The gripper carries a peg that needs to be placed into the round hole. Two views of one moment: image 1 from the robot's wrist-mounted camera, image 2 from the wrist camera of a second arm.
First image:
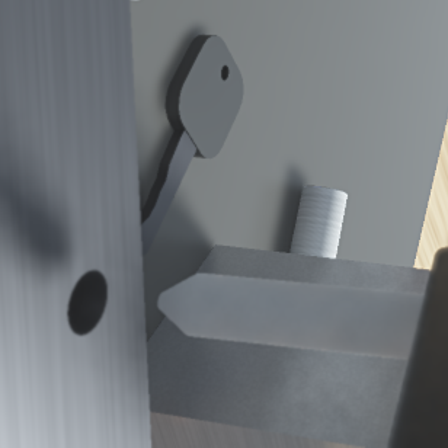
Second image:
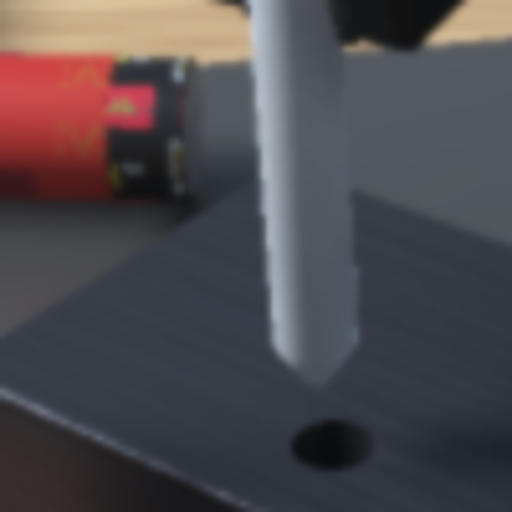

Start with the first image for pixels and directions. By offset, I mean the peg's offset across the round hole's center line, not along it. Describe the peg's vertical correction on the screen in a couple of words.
Move it down

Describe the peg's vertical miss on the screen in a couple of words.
Too far up

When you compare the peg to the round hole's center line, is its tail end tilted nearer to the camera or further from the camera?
further

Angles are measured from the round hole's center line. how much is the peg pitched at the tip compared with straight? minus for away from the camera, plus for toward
+2°

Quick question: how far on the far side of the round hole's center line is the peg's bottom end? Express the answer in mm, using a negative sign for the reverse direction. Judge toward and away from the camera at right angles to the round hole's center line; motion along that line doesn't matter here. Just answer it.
2.4

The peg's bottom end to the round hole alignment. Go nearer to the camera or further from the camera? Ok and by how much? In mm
2.4 mm nearer
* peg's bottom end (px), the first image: [162, 300]
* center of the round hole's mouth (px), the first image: [88, 302]
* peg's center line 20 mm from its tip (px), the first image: [278, 312]
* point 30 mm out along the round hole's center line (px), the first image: [257, 325]
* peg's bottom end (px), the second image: [318, 379]
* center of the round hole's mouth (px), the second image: [332, 445]
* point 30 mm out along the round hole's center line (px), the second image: [326, 234]
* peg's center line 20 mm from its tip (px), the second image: [310, 237]
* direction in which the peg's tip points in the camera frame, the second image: [-0.01, 0.82, 0.58]
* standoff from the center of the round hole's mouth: 11.6 mm
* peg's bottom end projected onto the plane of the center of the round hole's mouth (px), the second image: [320, 458]
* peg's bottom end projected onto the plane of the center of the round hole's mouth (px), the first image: [99, 292]

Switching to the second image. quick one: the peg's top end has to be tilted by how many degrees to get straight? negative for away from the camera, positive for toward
-2°

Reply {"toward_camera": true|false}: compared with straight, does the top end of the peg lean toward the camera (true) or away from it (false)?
{"toward_camera": true}

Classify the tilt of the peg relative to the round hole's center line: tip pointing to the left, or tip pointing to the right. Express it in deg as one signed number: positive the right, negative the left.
1
